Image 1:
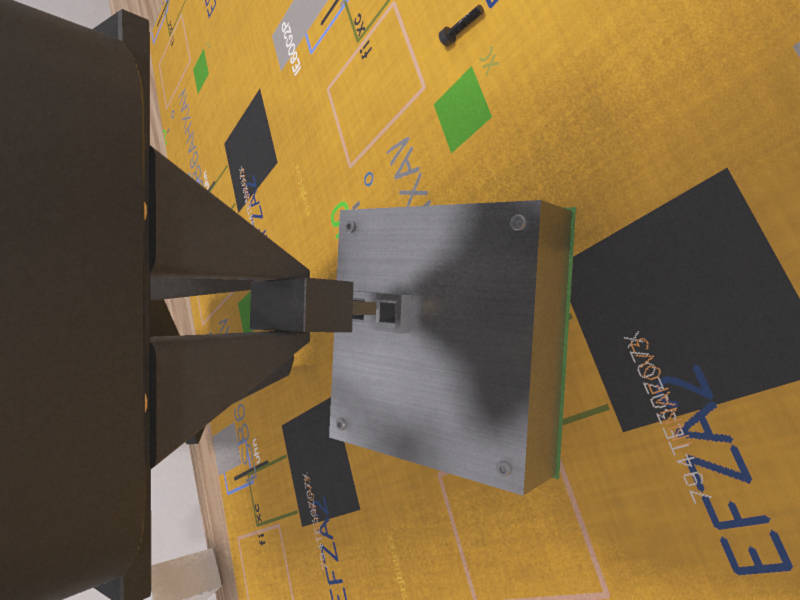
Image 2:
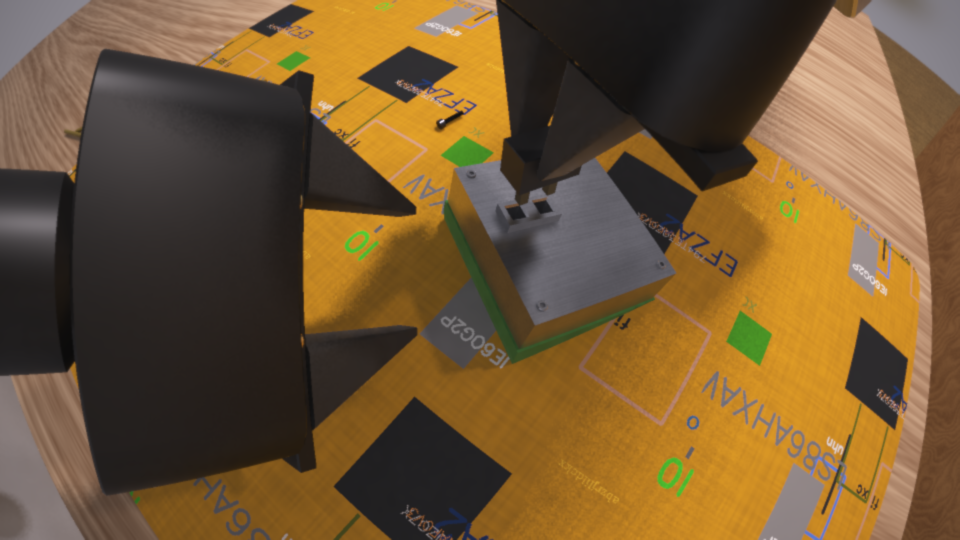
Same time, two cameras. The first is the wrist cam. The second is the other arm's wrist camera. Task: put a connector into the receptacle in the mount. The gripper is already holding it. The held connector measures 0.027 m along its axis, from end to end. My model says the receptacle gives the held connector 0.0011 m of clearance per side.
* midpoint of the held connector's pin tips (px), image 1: [357, 308]
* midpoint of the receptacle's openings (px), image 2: [530, 208]
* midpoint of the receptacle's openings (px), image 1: [370, 311]
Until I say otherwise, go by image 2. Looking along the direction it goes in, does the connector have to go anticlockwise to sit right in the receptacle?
No
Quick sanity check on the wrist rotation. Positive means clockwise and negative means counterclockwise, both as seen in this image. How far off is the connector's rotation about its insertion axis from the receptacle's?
-4°
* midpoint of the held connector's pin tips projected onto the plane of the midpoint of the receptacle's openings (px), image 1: [371, 308]
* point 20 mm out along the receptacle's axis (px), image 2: [545, 171]
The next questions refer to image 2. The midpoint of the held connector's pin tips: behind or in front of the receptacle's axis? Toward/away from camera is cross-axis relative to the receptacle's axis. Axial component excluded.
behind
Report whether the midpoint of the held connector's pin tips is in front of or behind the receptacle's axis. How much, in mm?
1 mm behind
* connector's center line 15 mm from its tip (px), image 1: [315, 306]
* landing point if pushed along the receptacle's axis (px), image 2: [530, 206]
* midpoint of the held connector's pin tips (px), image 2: [535, 196]
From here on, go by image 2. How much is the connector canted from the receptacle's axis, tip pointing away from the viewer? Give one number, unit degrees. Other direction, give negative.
3
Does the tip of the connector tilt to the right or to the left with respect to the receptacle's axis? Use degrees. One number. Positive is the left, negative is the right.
-7
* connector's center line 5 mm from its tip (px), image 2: [537, 186]
